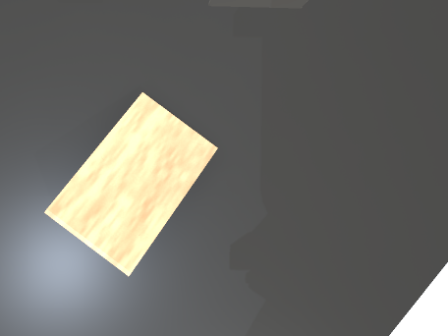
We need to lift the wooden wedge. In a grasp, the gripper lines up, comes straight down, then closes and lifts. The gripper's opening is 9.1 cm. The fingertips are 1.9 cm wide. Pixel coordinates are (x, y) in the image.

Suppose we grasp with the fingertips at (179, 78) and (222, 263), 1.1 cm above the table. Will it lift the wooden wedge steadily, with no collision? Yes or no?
No
